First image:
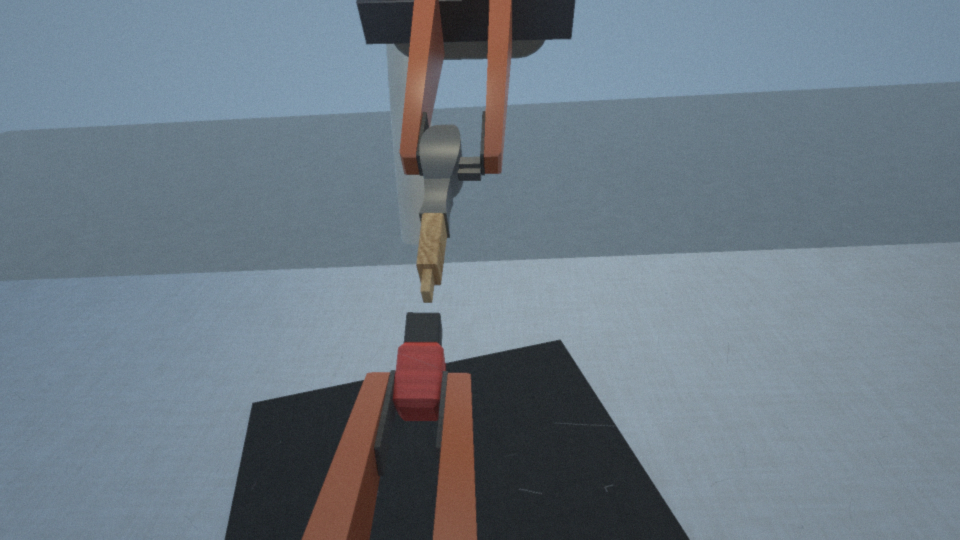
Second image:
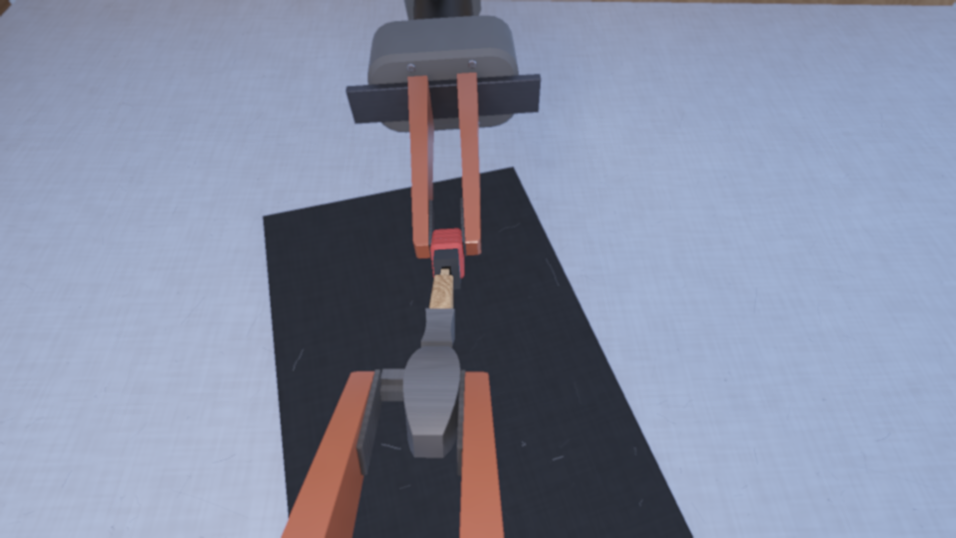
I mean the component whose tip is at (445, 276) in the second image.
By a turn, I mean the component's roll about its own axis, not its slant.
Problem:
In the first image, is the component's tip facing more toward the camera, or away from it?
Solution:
toward
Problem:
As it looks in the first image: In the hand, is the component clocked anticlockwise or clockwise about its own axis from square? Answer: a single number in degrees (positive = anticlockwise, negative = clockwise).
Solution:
0
